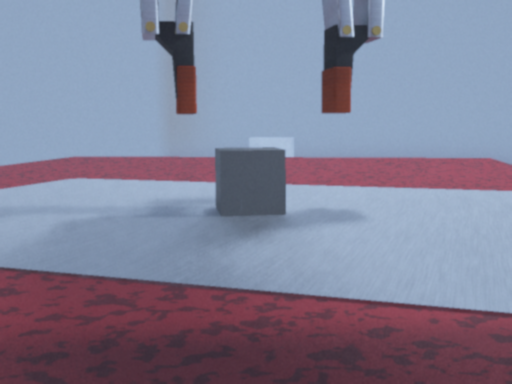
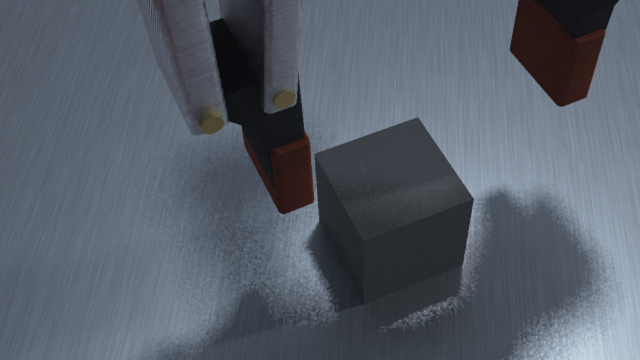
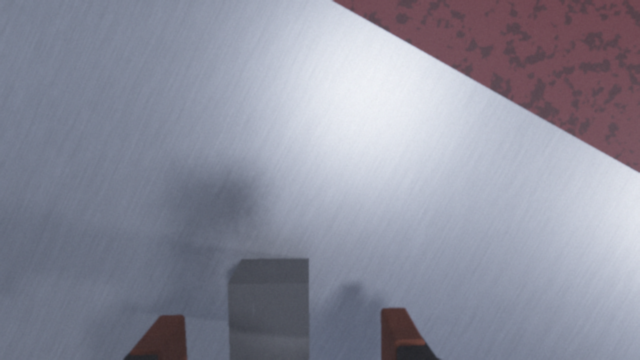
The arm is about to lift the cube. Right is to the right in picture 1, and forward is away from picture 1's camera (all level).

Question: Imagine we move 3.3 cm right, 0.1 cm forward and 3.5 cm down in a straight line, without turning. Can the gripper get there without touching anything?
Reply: No
